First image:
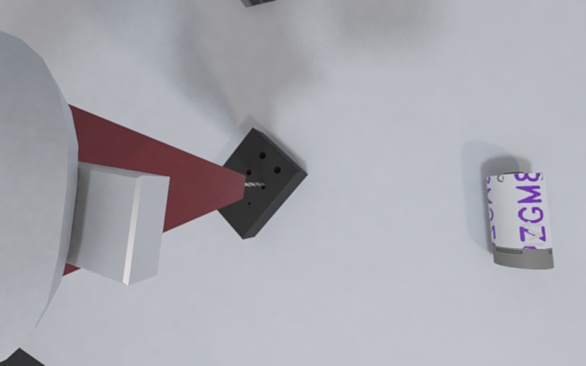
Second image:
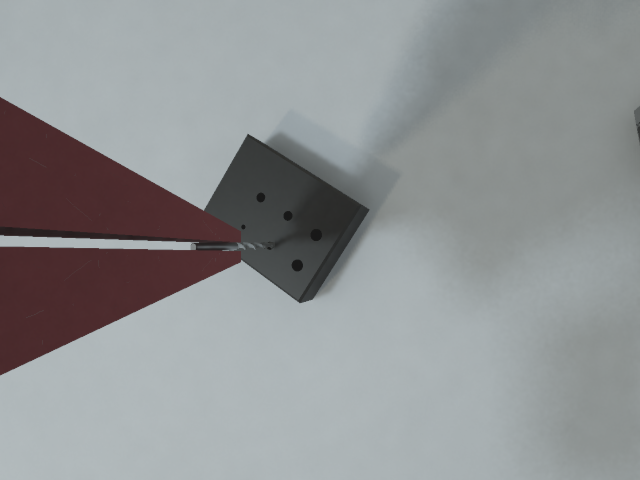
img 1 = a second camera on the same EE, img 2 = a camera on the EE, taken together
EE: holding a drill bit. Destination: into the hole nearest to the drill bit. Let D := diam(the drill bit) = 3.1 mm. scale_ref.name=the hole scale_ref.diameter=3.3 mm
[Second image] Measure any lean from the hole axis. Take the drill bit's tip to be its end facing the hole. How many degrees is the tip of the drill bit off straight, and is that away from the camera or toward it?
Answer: 4.5°, toward the camera
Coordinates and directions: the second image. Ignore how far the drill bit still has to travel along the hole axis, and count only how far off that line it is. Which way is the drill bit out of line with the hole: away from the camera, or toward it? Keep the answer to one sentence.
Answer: It is out of line toward the camera.
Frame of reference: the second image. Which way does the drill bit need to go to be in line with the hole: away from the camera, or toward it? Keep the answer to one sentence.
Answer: It needs to go away from the camera.
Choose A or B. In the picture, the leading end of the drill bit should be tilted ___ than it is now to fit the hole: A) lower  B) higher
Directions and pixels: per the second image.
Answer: A
